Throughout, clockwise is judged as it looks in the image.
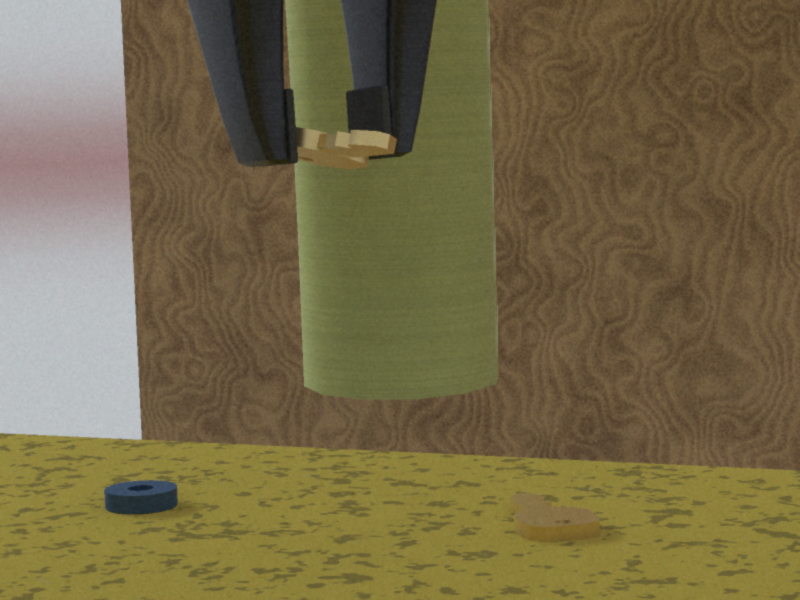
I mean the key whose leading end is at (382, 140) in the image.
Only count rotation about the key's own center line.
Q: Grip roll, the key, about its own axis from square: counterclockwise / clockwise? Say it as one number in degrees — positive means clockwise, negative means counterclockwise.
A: 16
